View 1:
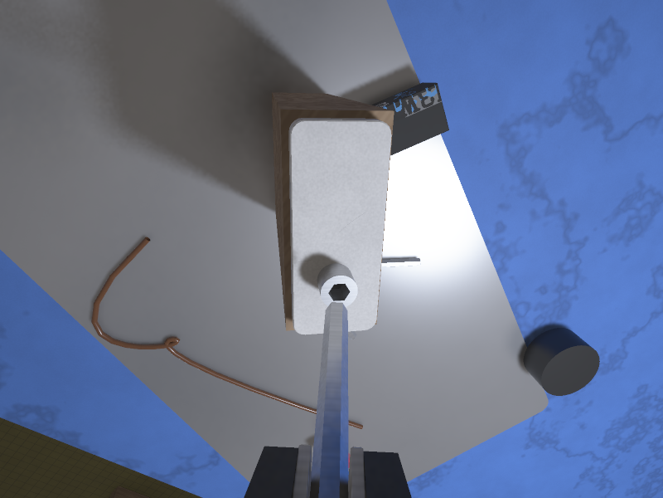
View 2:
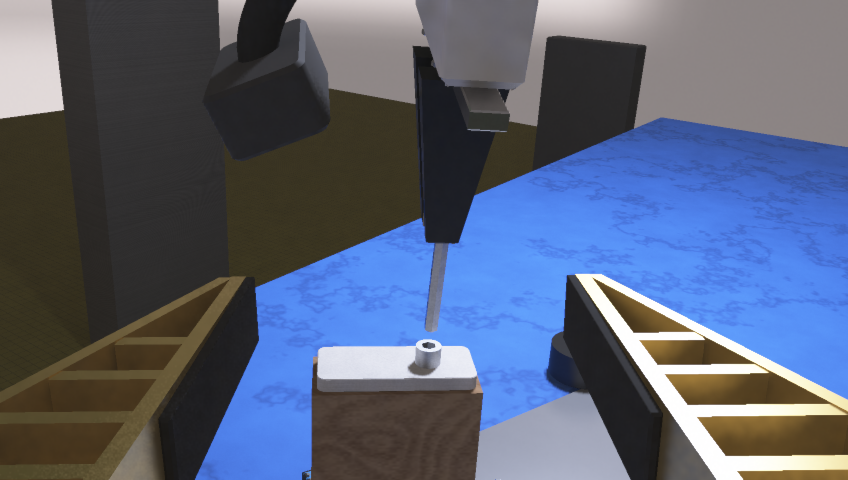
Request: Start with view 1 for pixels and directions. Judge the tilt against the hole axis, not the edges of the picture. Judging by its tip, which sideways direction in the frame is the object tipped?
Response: Right
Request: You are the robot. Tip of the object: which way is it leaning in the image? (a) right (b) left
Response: a
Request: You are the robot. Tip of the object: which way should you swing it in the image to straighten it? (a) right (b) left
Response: b
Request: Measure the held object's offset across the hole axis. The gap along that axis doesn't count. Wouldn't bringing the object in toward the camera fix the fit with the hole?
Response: No
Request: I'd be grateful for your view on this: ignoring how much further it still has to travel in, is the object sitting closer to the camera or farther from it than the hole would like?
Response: closer
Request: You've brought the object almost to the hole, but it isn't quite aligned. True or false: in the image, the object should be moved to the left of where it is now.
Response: False
